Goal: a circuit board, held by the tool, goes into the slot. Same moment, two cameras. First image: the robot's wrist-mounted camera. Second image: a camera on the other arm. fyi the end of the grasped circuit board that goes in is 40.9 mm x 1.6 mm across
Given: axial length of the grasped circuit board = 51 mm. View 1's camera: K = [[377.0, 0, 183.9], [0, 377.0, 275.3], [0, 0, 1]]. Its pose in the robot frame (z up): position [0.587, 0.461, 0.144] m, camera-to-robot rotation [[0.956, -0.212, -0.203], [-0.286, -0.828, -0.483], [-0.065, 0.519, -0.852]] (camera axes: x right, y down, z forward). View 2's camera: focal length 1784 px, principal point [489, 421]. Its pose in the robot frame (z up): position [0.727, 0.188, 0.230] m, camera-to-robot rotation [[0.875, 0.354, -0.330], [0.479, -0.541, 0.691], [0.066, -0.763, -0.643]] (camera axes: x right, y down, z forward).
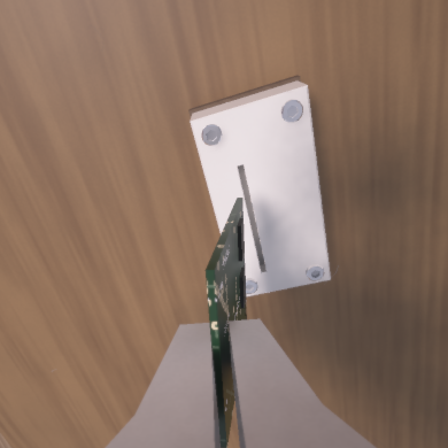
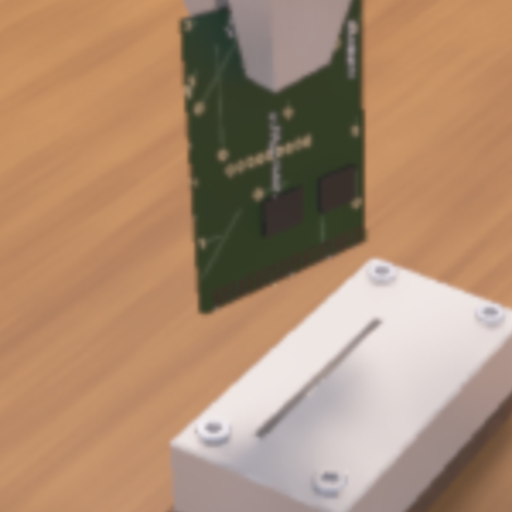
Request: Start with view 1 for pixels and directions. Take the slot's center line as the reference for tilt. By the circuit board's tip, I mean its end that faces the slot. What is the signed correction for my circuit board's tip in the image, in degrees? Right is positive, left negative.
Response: -8°
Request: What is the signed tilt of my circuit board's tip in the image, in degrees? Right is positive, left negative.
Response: 8°
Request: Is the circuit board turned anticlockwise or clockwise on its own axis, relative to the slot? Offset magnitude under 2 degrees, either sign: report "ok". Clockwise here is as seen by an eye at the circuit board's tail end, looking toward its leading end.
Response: clockwise
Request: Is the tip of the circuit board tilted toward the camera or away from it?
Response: away
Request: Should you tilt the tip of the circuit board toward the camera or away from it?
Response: toward
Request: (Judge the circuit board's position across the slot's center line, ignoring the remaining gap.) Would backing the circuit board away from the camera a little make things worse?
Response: Yes
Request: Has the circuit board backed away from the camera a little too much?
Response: Yes
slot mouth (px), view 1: [253, 223]
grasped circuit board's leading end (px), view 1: [242, 263]
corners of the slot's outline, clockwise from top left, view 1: [237, 166], [243, 164], [266, 271], [261, 273]
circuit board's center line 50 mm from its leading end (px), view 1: [218, 366]
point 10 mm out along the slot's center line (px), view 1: [255, 235]
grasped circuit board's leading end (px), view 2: [285, 276]
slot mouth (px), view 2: [320, 374]
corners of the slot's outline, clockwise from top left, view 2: [252, 433], [374, 317], [383, 320], [262, 437]
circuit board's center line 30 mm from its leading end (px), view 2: [279, 115]
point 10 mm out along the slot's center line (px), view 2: [321, 331]
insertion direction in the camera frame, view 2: [-0.07, 0.76, 0.64]
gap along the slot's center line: 21.6 mm
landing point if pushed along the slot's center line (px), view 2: [286, 371]
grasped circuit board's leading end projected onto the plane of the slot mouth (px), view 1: [238, 233]
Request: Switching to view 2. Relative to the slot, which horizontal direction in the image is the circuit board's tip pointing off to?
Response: Right
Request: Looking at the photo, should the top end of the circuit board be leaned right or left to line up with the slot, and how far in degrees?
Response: Right, 2°
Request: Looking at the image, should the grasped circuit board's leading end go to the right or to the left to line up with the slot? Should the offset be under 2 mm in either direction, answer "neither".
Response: right
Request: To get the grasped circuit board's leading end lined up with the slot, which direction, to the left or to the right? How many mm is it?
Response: right, 6.3 mm
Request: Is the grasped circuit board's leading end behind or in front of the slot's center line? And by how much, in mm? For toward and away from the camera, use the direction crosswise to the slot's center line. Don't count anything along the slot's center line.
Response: behind, 1.0 mm
